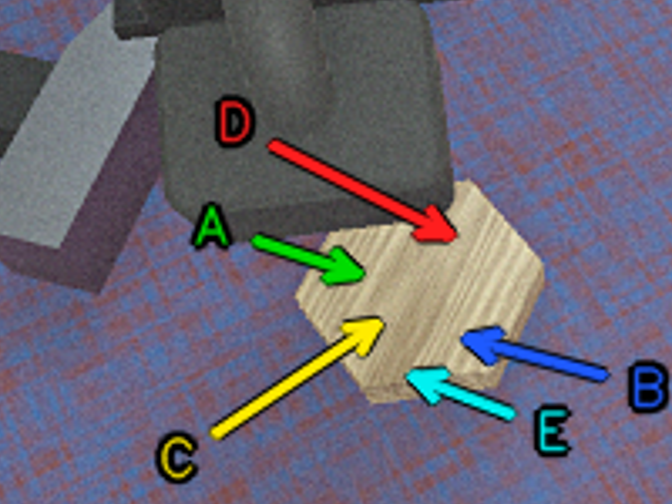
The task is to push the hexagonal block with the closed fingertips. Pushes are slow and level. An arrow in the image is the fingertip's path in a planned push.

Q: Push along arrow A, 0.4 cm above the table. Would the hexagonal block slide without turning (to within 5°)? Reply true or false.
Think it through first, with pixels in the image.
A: The push goes from (257, 241) to (357, 274).
In the image, it goes mostly right.
The center of mass is at (422, 289). Projected to the push's height, it's at (423, 293).
The push's line passes through the center of mass.
Pushing right, through the center of mass, slides it with almost no turn.
Answer: true
